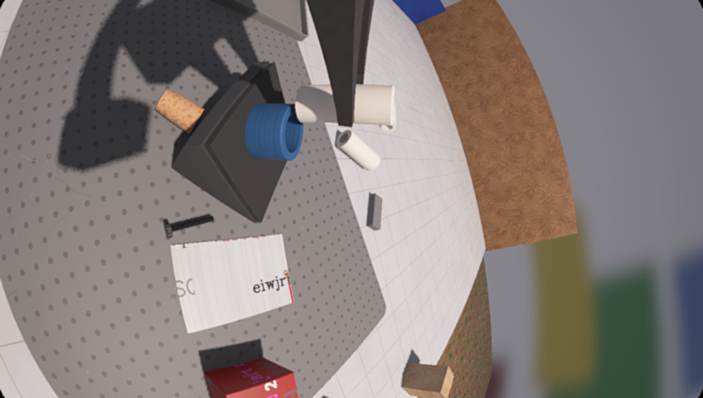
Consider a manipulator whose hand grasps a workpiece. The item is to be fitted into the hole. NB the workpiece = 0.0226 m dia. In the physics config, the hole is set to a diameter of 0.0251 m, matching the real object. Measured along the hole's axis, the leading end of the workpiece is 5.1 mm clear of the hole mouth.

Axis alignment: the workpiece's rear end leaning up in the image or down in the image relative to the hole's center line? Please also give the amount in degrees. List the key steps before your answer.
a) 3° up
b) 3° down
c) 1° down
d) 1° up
Tip at [303, 103]
50 mm back along its center line: [388, 105]
If it were straight, that would be at [388, 110]
The difference has a component of 4.4 px up in the image
At about 1.76 px/mm, that's 4.4 / 1.76 = 2.5 mm
Its rear end leans asin(2.5 / 50) = 3° that way, so its tip points down in the image
Answer: a
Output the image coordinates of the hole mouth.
[293, 132]
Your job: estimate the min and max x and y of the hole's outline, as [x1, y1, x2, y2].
[284, 112, 300, 152]
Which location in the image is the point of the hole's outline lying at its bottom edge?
[292, 152]
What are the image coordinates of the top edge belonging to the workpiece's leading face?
[303, 85]
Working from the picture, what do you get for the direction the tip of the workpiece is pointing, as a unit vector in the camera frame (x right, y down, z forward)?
[-0.98, -0.09, 0.17]
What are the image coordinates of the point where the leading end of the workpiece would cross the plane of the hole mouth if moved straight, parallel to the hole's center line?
[295, 103]
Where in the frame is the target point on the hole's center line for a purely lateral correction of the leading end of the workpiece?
[301, 132]
